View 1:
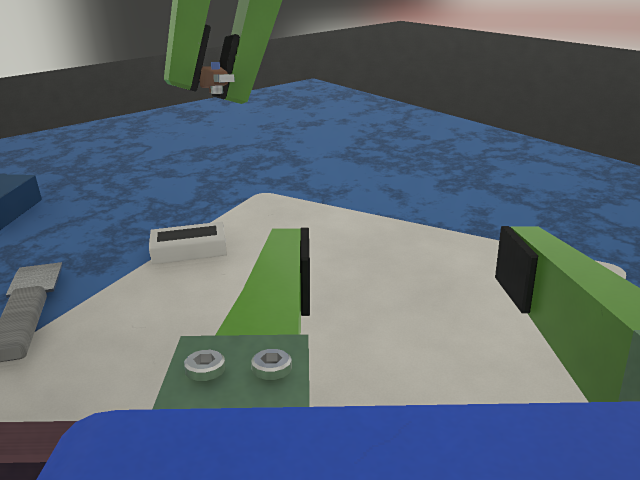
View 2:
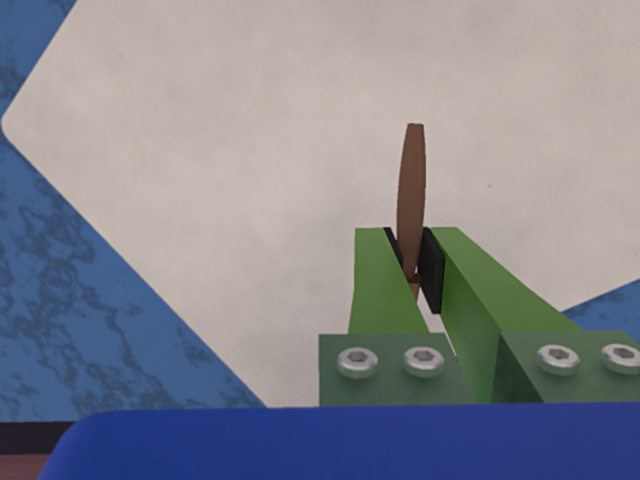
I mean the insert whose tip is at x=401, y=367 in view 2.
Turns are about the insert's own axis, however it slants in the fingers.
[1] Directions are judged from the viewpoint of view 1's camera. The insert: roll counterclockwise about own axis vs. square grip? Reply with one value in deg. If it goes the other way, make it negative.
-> 17
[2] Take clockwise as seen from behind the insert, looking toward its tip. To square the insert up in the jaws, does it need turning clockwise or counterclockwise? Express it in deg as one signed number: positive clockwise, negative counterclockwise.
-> -17
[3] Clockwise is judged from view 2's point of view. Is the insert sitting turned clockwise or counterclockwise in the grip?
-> Clockwise
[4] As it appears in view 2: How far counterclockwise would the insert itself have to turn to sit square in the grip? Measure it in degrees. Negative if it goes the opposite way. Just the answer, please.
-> 17
